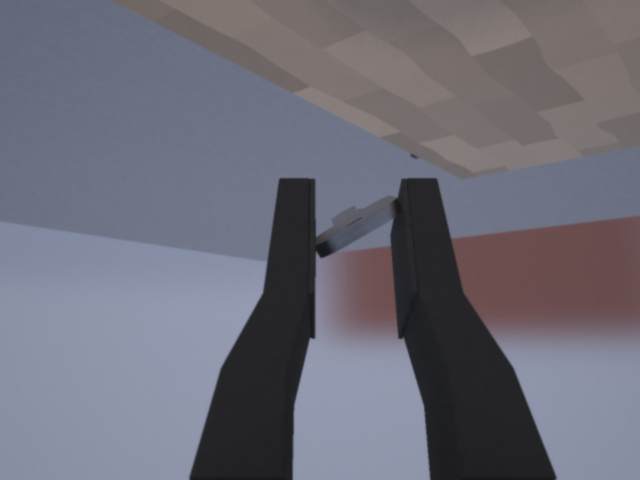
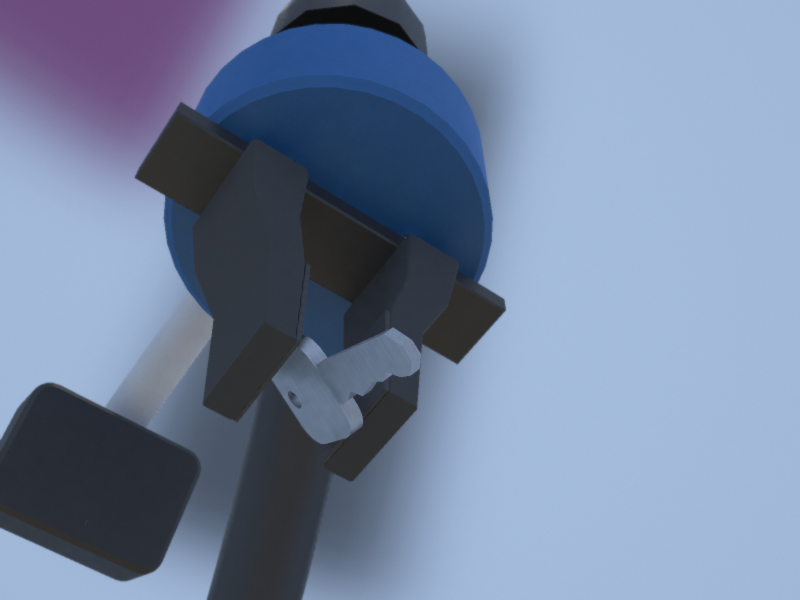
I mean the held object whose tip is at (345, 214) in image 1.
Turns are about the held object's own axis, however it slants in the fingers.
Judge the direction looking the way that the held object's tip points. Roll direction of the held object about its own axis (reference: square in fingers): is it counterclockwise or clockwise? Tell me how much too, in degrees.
counterclockwise, 30°
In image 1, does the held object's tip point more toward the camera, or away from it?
away
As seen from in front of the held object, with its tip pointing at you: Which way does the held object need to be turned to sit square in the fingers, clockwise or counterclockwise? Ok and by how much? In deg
counterclockwise, 30°
